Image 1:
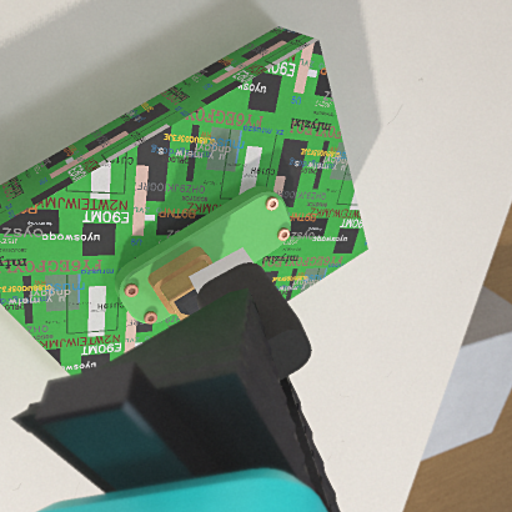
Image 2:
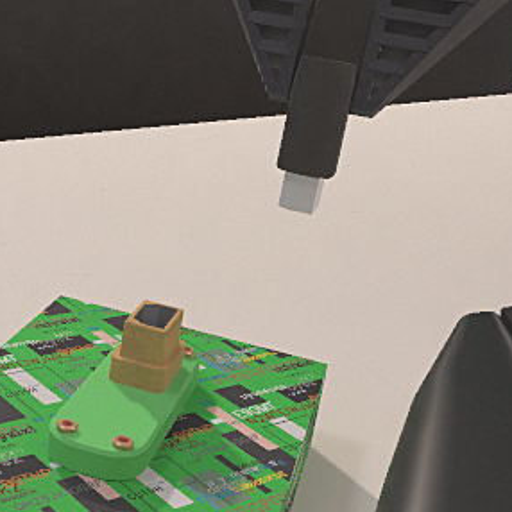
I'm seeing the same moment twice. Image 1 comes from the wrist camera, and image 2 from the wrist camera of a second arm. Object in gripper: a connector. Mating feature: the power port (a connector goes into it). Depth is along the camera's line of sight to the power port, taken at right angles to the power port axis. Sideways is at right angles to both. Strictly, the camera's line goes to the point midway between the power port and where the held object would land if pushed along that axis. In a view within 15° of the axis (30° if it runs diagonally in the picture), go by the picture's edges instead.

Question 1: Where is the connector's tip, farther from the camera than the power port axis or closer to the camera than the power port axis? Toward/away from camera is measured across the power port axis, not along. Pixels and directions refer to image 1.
closer
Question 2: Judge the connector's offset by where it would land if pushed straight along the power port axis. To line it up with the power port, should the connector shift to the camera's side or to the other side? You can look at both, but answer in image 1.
the other side
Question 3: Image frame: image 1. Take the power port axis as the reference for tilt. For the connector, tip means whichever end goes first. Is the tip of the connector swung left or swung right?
It's swung right.
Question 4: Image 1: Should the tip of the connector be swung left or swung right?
It should be swung left.
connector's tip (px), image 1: [221, 273]
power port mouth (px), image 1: [199, 298]
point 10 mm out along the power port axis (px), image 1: [210, 312]
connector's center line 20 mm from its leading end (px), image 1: [248, 316]
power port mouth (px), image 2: [155, 315]
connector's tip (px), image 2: [298, 207]
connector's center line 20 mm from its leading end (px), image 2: [314, 128]
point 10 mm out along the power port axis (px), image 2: [160, 281]
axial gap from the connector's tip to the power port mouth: 0.0399 m
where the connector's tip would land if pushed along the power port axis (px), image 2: [269, 352]
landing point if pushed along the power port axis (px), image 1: [170, 214]
